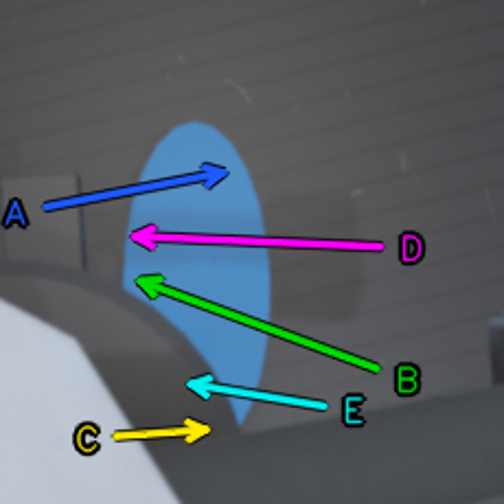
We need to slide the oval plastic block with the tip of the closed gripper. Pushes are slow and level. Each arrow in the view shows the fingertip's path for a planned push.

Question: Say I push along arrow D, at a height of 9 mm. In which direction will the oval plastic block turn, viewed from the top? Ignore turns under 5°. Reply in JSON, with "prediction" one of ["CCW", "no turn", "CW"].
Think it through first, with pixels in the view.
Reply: The push goes from (380, 246) to (135, 236).
In the view, it goes mostly left.
The center of mass is at (196, 290).
The push's line passes above the center of mass.
Pushing left, above the center of mass, turns it counterclockwise.
Answer: {"prediction": "CCW"}
